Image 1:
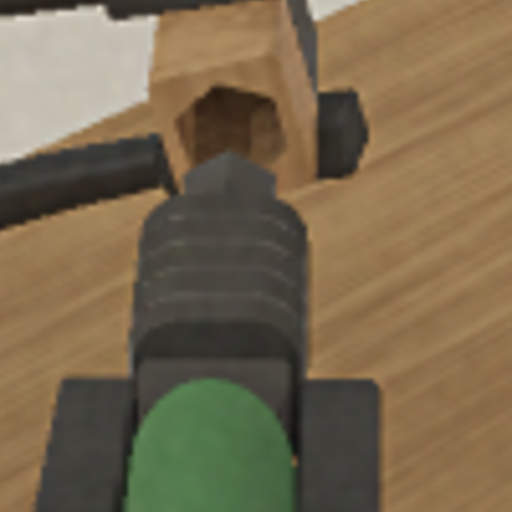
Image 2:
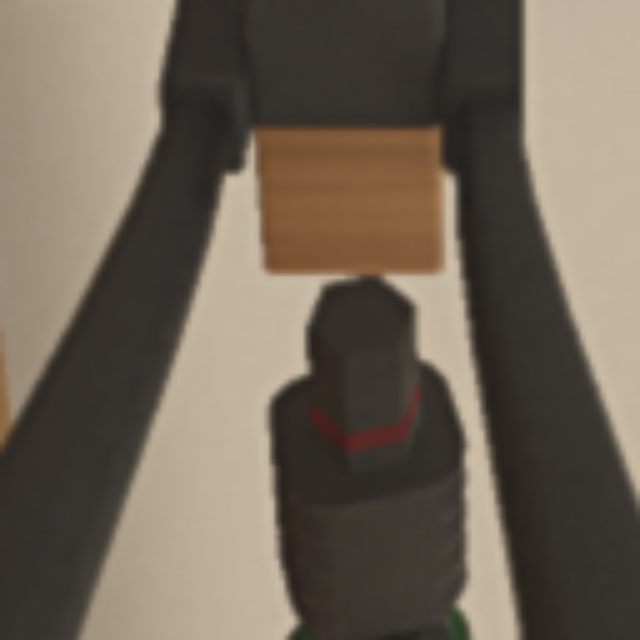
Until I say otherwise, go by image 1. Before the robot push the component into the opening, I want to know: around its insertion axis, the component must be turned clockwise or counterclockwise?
Counterclockwise
